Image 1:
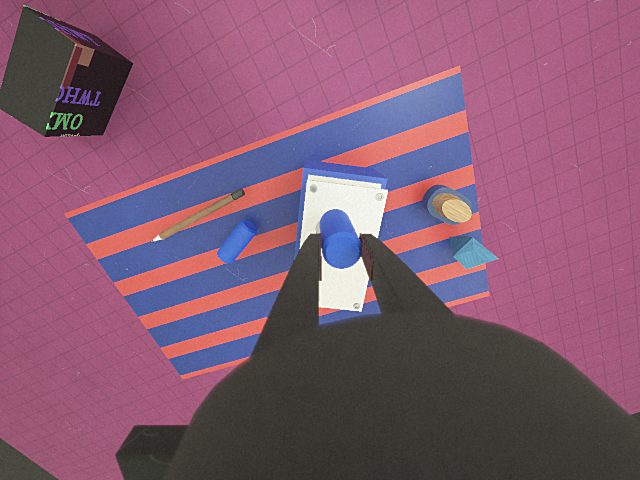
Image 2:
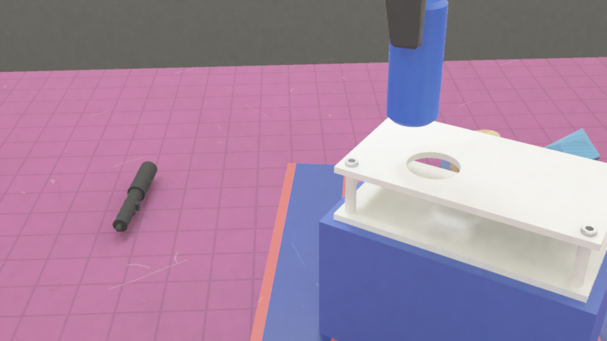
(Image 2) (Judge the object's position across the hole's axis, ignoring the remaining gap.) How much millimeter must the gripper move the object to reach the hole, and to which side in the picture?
10.7 mm to the right
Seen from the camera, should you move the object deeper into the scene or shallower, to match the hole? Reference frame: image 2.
Shallower
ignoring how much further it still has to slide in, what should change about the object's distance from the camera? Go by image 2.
make it closer
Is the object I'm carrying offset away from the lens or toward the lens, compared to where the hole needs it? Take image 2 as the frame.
It's offset away from the lens.
